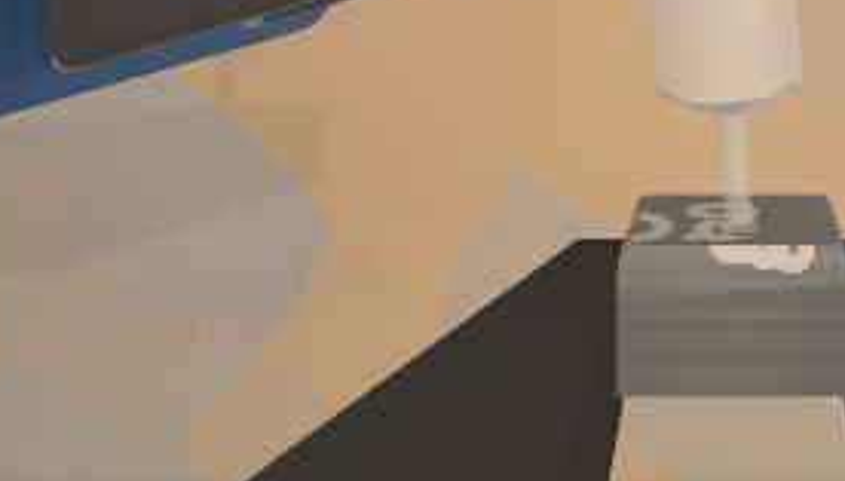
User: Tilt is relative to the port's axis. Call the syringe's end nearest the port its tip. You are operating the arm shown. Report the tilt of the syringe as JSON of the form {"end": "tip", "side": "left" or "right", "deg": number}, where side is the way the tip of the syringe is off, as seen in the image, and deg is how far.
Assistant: {"end": "tip", "side": "right", "deg": 4}
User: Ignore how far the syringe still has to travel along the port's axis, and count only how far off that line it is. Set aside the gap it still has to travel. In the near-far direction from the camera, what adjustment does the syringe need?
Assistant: Move it nearer the camera.
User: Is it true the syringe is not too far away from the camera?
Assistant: No
